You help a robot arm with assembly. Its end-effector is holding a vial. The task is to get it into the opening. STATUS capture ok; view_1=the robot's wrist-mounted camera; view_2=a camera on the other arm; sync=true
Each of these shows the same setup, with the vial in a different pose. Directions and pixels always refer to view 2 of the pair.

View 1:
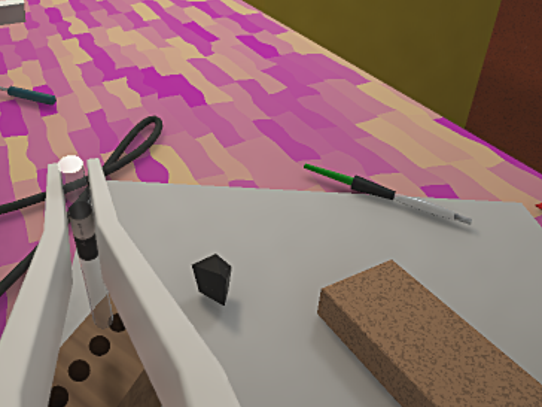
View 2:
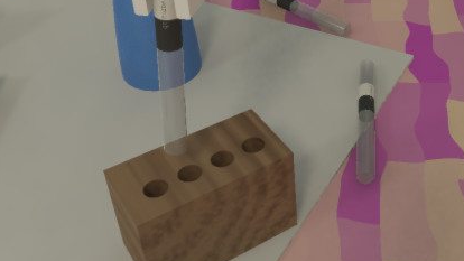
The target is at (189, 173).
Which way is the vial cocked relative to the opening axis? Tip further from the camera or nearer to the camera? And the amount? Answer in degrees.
2.3° nearer
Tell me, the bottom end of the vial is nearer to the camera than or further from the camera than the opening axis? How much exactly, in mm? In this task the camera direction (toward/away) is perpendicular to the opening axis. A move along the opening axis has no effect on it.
0.2 mm nearer
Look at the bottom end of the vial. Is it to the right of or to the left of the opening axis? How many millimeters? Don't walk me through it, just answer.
3.2 mm left
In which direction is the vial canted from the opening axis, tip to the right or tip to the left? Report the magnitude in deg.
5.4° left

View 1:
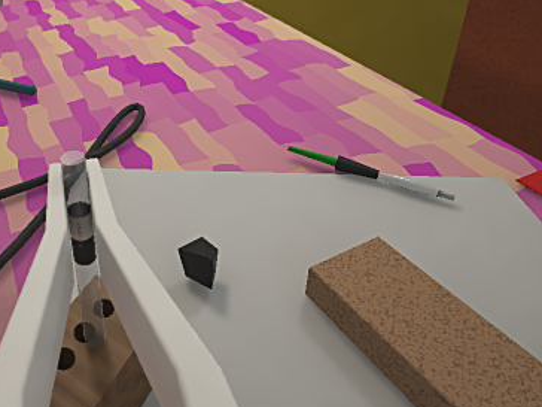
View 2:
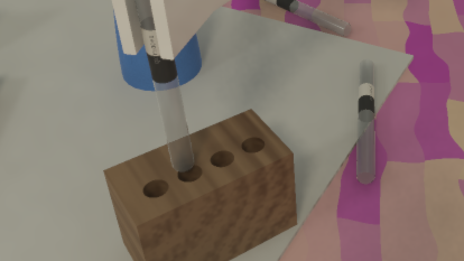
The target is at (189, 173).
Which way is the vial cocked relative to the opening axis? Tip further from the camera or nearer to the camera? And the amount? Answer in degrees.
2.4° further
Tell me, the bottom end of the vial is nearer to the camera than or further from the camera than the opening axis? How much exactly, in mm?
4.9 mm further
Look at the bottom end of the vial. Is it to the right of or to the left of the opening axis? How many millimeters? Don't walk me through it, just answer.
1.6 mm left
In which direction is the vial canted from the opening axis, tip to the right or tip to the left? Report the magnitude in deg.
1.0° right

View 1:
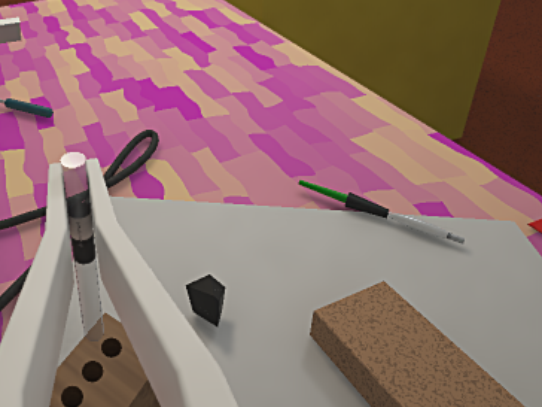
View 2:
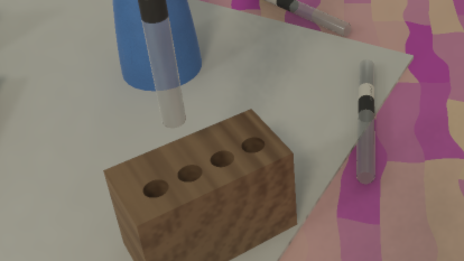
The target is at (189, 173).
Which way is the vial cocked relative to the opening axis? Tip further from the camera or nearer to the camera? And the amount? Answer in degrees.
0.0°
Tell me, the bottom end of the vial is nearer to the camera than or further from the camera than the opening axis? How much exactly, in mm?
1.4 mm further
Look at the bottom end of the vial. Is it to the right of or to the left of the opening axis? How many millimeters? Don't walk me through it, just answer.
2.0 mm left
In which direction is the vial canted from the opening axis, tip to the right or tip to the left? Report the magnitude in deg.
0.0°

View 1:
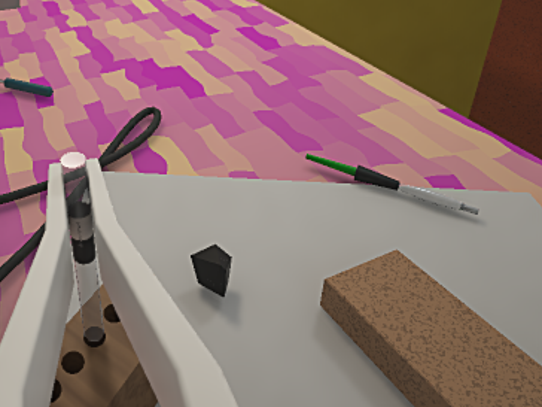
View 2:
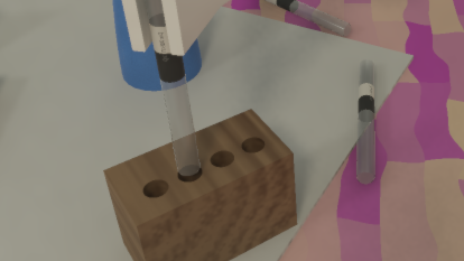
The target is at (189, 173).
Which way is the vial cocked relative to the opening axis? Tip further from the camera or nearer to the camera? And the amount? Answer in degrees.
0.0°
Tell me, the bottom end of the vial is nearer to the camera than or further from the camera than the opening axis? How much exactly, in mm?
0.0 mm
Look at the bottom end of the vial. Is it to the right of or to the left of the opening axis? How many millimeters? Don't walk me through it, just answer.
0.0 mm
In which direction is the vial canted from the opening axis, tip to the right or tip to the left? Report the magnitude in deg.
0.0°

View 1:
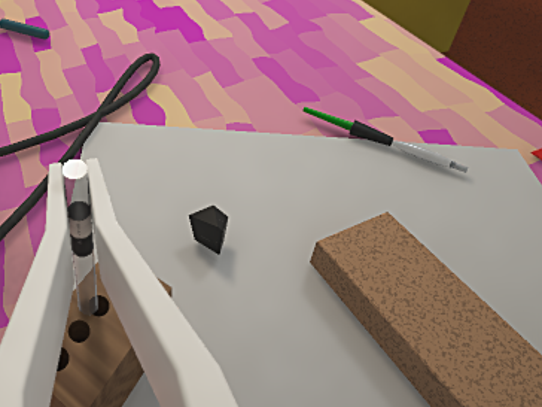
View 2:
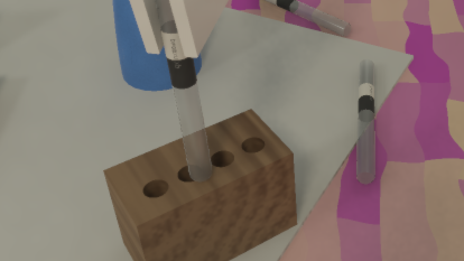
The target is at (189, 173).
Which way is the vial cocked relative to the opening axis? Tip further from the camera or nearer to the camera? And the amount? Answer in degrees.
0.4° nearer
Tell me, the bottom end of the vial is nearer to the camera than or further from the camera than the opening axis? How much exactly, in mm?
2.1 mm nearer
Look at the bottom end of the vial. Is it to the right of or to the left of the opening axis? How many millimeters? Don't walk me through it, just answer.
3.9 mm right
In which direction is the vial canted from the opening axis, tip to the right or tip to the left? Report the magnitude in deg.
0.7° right

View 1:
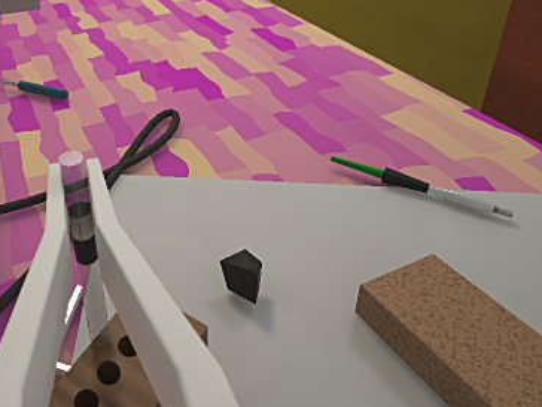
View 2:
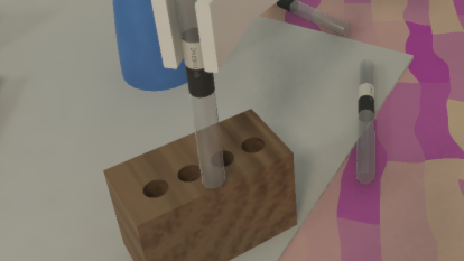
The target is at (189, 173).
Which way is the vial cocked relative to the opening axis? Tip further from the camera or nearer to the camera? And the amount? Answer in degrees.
2.1° further
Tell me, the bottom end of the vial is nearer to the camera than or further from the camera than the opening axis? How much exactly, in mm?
8.1 mm nearer
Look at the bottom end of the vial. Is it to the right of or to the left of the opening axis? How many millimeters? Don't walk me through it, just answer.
7.7 mm right
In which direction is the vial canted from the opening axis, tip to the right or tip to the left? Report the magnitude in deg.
0.8° left
